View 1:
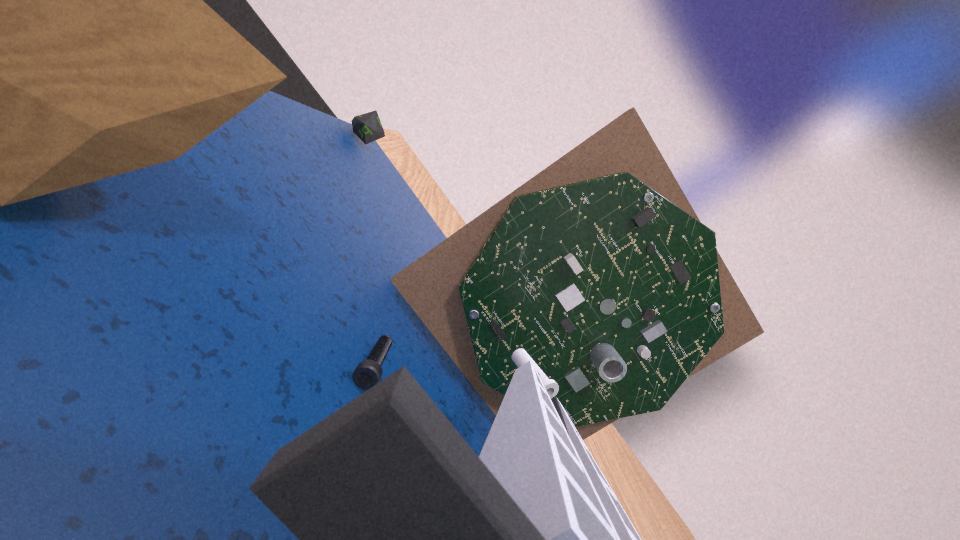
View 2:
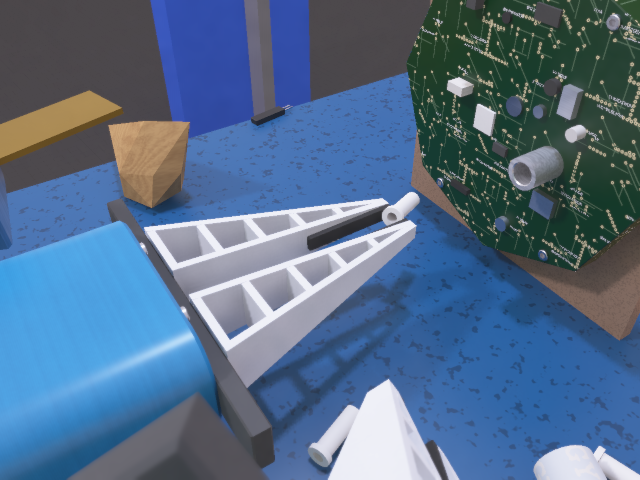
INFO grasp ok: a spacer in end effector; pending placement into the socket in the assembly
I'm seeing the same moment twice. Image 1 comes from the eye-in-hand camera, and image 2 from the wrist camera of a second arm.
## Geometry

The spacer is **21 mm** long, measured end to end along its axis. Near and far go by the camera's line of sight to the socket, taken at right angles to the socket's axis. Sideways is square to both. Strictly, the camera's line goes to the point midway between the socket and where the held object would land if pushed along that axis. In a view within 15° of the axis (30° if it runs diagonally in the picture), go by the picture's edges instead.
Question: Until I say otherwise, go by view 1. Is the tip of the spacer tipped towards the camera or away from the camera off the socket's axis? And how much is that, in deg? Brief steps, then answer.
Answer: If it were straight, the spacer would be seen about 26° from end-on
It's seen about 50° from end-on
Its tail end leans 50 - 26 = 24° away from the camera, so its tip points towards the camera
So: towards, 24 degrees
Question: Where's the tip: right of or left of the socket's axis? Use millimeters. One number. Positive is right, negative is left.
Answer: -31.6
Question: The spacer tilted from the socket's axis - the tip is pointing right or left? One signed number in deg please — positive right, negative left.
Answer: -16
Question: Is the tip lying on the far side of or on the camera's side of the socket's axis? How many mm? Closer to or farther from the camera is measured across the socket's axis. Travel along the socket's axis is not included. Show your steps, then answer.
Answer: View 1: tip at x=518, y=354, socket at x=612, y=369
View 2: tip at x=412, y=199, socket at x=521, y=174
Let g be the gap along the axis, d the offset away from view 1's camera, and s the offset to the right in view 1
s ≈ -31.6 mm
In view 1 it looks -21.8 mm out along the axis: 0.54 g + 0.83 d + 0.14 s = -21.8
In view 2 it looks 41.9 mm out along the axis: 0.72 g - 0.39 d - 0.57 s = 41.9
Solving: g = 16.1 mm, d = -31.4 mm
So: camera's side, 31.4 mm
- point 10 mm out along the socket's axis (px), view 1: x=621, y=381
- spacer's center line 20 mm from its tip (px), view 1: x=547, y=391
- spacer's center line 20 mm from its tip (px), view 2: x=392, y=217
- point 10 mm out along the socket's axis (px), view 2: x=500, y=183
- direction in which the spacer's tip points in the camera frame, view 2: [0.49, -0.39, 0.78]
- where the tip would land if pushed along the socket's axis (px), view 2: x=442, y=186
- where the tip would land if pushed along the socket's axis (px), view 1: x=515, y=337
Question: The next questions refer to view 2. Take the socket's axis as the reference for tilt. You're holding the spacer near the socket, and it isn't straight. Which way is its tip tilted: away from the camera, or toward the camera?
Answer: away
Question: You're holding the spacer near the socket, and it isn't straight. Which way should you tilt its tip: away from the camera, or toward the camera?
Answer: toward
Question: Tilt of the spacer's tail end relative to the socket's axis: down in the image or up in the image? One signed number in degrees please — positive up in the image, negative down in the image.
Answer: -10
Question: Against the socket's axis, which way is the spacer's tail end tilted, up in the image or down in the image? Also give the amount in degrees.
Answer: down, 10 degrees
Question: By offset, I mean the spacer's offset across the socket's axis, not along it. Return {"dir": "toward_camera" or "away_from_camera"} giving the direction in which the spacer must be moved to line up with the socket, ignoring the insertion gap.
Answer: {"dir": "toward_camera"}
